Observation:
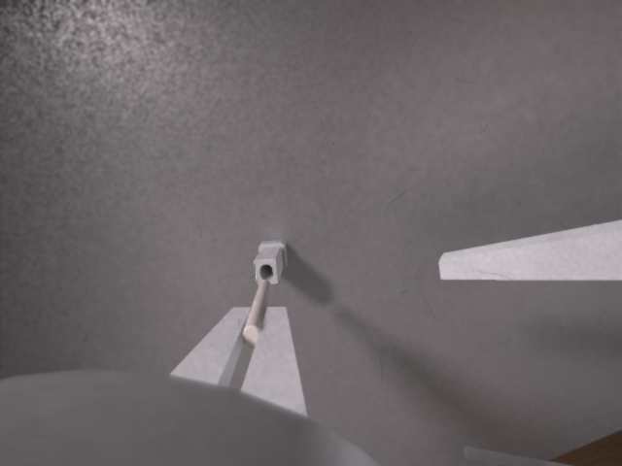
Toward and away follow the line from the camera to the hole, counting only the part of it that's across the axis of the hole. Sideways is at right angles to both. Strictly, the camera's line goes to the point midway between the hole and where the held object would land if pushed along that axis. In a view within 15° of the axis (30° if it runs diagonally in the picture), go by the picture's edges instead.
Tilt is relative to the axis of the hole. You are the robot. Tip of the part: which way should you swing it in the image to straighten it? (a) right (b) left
a

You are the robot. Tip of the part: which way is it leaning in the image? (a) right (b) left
b

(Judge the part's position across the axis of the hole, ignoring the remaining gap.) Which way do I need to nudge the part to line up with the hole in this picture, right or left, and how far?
Left, 2.1 mm

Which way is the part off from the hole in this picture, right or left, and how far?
Right, 2.1 mm

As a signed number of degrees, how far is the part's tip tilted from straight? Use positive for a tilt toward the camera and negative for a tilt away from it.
-3.6°

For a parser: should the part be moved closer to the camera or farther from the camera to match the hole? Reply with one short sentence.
It should be moved closer to the camera.

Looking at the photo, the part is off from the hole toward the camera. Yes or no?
No
